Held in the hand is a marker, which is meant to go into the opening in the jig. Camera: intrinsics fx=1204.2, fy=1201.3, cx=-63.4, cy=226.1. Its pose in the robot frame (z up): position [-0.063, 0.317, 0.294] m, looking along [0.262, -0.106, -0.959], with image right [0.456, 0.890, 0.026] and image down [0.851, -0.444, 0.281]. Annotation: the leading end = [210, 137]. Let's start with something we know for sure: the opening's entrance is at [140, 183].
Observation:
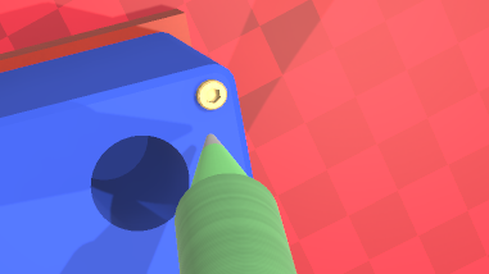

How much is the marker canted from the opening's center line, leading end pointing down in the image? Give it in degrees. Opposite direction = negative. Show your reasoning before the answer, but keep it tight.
Leading end at [210, 137]
50 mm back along its center line: [233, 258]
If it were straight, that would be at [290, 206]
The difference has a component of 54.4 px down in the image
At about 6.2 px/mm, that's 54.4 / 6.2 = 8.8 mm
Its rear end leans asin(8.8 / 50) = 10° that way, so its leading end points up in the image
So: -10
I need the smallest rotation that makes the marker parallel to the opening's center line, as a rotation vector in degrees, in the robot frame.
[-13, -5, 0]
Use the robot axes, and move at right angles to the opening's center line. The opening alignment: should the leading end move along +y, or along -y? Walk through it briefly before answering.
Move right ≈ -12.0 mm, along [0.46, 0.89, 0.00]
Move down in the image ≈ 10.7 mm, along [0.89, -0.46, 0.00]
y: -12.0 × 0.89 + 10.7 × -0.46 = -15.6 mm
So: -y
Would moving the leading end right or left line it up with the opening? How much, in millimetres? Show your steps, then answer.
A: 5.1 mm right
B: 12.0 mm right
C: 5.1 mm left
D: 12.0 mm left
Leading end at [210, 137], opening at [140, 183]
Gap along the axis ≈ 6.4 mm
Pushed straight in, it lands at [202, 131]
Its miss has a component of 59.7 px right
Scale that way ≈ 4.99 px/mm
Offset = 59.7 / 4.99 = 12.0 mm
So: D
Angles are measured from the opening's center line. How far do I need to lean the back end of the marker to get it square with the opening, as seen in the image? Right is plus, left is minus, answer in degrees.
9°
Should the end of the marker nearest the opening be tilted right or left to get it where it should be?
left
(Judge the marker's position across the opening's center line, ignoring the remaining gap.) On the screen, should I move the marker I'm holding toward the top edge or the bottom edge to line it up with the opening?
bottom
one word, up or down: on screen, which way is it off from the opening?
up
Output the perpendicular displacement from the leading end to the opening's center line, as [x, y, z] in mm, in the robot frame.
[4.1, -15.5, 0.0]
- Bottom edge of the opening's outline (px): [137, 231]
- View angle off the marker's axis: 23 degrees
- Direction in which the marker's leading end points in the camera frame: [0.13, -0.44, 0.89]
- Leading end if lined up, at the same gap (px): [146, 191]
